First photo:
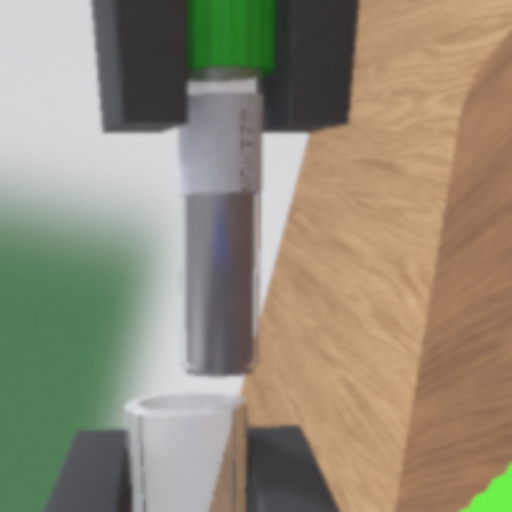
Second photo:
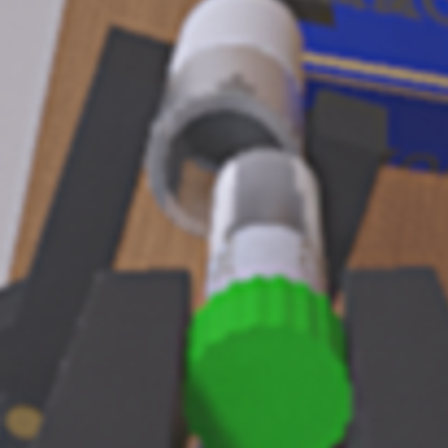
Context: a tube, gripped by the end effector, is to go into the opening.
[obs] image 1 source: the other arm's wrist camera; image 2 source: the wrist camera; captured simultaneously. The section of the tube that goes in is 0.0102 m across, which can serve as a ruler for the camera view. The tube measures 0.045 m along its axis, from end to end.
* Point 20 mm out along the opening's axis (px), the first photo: [180, 246]

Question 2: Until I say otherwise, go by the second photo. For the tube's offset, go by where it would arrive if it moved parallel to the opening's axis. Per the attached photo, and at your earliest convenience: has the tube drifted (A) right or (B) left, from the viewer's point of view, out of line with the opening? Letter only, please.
A

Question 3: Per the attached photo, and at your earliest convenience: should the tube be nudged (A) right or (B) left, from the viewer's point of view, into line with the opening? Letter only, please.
B

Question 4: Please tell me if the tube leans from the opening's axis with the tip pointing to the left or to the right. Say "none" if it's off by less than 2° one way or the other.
none
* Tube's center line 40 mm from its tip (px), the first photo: [220, 36]
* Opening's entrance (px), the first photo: [185, 401]
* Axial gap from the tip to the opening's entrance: 0.0039 m
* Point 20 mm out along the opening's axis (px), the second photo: [215, 236]

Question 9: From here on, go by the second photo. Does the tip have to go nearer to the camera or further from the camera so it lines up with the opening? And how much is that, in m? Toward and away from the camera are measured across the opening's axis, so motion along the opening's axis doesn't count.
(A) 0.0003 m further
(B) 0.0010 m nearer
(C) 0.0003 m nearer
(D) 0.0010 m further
B
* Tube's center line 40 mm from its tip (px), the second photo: [266, 369]
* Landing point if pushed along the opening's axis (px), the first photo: [220, 400]
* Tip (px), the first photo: [219, 371]
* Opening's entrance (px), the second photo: [224, 169]
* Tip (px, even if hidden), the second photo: [266, 194]
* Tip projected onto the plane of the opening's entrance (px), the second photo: [266, 182]
